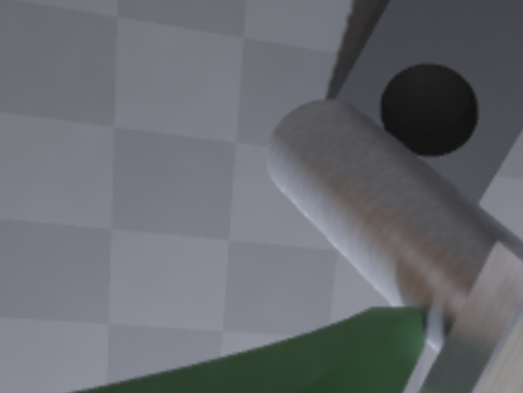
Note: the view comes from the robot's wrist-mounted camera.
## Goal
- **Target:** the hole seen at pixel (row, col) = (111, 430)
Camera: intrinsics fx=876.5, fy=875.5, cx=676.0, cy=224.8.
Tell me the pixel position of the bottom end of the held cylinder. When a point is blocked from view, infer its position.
(317, 146)
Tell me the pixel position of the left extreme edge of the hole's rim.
(380, 114)
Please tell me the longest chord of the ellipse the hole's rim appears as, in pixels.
99 px
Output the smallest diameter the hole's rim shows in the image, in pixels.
92 px
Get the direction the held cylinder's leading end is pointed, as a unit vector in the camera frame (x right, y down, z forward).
[-0.67, -0.45, 0.59]
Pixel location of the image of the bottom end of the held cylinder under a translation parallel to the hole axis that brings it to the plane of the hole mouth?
(326, 114)
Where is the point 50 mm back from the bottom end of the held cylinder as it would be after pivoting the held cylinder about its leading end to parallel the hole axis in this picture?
(285, 256)
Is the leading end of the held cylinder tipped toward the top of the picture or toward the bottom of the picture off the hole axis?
up
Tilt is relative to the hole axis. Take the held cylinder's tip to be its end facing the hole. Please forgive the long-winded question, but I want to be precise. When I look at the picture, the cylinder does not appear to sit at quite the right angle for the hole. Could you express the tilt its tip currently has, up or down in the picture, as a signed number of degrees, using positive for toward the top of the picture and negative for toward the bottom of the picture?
+11°
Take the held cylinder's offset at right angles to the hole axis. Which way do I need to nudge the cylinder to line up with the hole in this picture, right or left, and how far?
Right, 19.8 mm
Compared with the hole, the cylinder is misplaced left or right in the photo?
Left
